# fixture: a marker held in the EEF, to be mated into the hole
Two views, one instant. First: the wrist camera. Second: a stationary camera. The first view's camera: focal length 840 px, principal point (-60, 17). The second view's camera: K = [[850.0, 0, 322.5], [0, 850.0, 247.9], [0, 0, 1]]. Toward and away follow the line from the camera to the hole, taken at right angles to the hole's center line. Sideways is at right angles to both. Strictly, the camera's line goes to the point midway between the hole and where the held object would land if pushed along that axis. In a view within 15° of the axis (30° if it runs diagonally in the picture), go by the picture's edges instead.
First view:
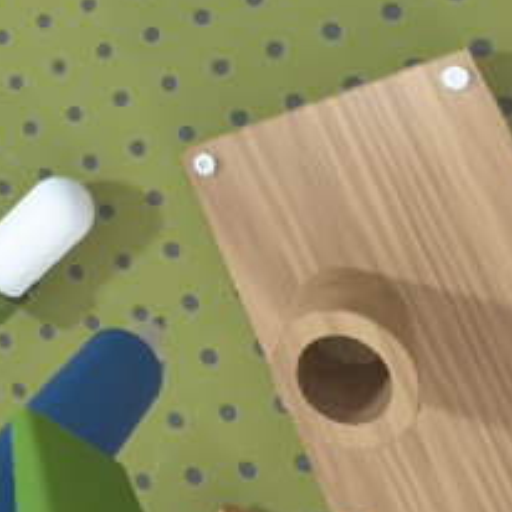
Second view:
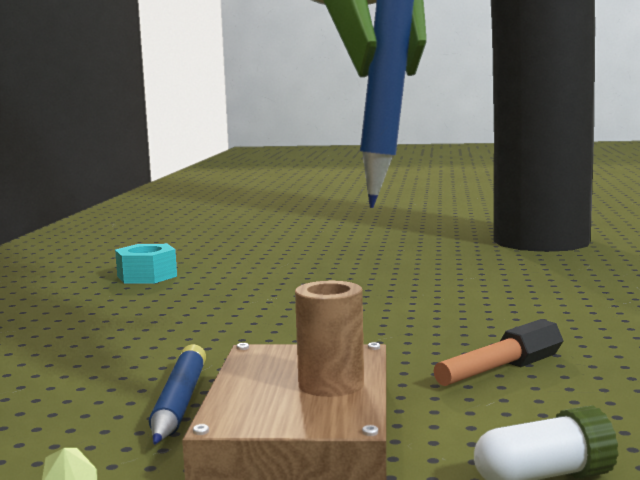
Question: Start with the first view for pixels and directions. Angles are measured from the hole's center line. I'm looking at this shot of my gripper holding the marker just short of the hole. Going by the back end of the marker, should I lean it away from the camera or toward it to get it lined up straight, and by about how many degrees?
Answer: Toward the camera, 8°
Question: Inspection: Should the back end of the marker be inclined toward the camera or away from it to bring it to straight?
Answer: The back end should be inclined 8° toward the camera.
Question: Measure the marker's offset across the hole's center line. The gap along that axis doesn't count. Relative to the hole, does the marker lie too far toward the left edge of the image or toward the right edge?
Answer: It lies too far toward the left edge.
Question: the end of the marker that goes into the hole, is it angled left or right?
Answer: right
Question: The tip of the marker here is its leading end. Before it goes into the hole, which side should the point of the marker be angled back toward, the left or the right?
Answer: It should be angled back toward the left.
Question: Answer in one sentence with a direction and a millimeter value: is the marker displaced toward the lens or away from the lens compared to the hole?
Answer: It is displaced 6.4 mm toward the lens.
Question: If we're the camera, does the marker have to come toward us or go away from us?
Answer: away from us
